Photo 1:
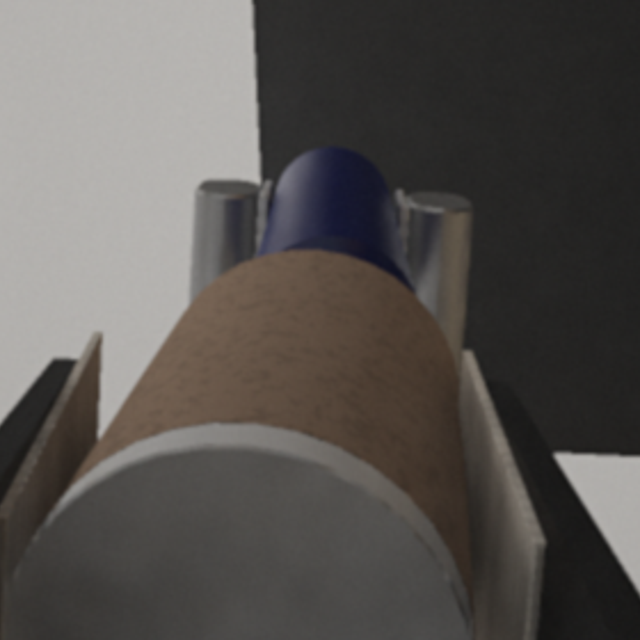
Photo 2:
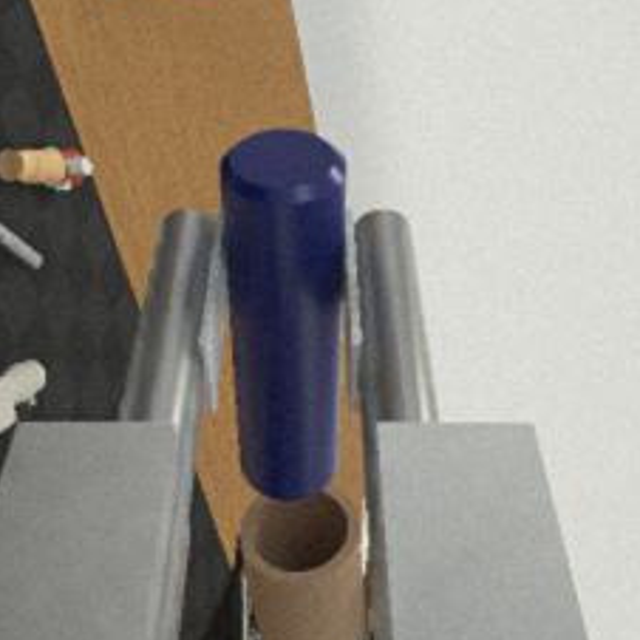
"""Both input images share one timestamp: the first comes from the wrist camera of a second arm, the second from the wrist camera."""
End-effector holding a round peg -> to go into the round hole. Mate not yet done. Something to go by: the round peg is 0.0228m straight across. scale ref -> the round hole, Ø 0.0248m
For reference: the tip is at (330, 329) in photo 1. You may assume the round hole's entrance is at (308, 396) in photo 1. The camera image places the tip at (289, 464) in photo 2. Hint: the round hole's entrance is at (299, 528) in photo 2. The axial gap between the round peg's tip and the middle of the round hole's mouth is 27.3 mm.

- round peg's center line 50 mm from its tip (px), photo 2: (285, 306)
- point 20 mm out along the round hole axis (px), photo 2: (292, 475)
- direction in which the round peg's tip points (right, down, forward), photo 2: [0.00, 0.80, 0.60]
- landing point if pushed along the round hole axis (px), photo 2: (299, 537)
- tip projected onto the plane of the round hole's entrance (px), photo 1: (306, 422)
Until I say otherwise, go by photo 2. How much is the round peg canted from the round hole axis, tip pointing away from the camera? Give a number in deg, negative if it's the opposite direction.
3
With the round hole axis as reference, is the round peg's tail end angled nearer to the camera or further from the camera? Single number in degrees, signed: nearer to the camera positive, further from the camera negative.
3
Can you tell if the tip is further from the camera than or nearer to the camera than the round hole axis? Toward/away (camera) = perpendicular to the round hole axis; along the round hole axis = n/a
nearer
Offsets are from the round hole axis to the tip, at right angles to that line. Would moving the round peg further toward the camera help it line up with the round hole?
No
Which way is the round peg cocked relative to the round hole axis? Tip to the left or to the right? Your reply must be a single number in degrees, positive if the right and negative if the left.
-4
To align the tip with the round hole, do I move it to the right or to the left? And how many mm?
0 mm
